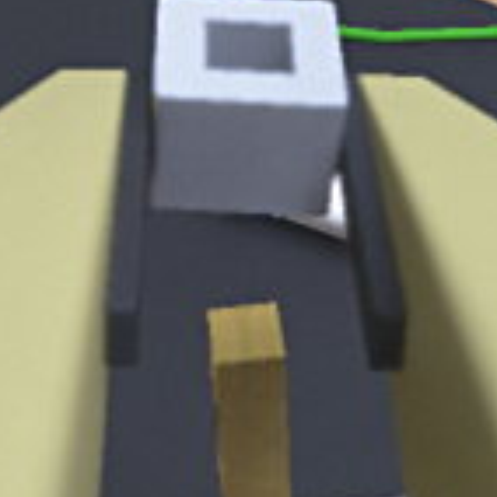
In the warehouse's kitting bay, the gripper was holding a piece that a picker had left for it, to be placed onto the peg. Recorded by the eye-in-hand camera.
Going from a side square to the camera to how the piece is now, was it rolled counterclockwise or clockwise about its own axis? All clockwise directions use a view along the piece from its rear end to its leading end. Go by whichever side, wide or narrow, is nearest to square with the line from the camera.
Counterclockwise
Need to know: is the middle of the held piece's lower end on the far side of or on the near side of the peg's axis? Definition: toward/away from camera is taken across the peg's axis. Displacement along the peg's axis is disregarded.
Near side
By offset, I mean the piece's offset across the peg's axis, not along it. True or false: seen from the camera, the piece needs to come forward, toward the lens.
False
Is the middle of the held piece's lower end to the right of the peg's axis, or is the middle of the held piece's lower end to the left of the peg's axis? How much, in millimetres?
0 mm
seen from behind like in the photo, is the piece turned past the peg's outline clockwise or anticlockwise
clockwise
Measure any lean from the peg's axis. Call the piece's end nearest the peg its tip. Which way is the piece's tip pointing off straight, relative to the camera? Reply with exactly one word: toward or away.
toward
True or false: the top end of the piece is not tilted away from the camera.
False
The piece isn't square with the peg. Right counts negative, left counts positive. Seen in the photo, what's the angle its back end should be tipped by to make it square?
7°
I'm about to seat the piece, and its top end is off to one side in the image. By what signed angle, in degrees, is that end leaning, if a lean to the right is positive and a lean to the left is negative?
7°
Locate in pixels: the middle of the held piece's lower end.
[237, 157]
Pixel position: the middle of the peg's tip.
[245, 332]
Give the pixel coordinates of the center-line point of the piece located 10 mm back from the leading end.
[247, 59]
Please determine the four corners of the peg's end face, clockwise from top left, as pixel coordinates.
[207, 310], [275, 303], [285, 356], [214, 363]
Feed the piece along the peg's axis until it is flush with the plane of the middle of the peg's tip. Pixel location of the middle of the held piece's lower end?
[248, 355]
